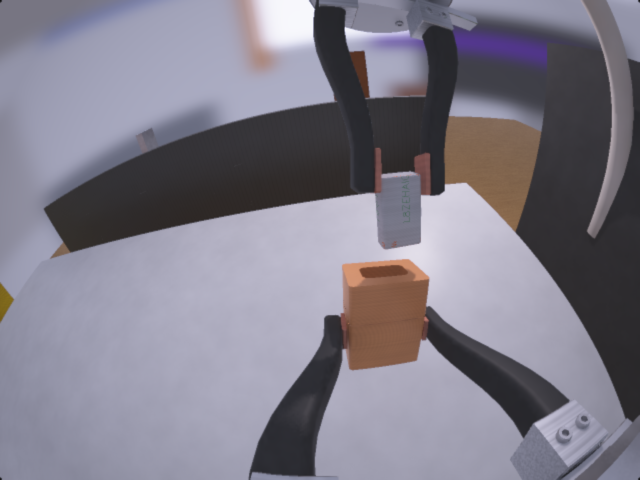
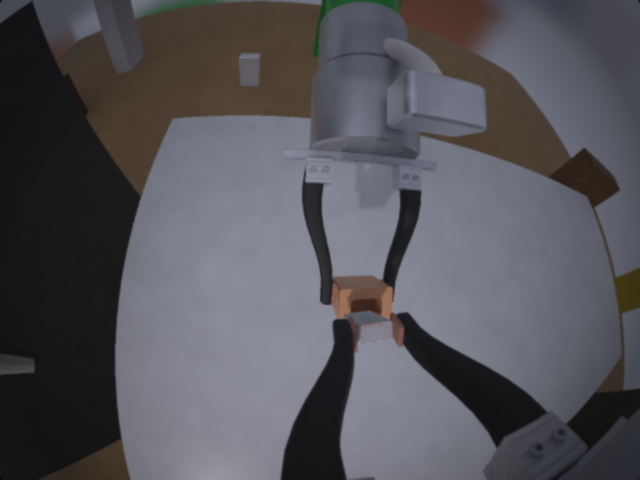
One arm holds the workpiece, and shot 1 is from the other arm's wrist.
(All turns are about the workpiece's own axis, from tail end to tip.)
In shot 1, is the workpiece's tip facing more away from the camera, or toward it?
Away
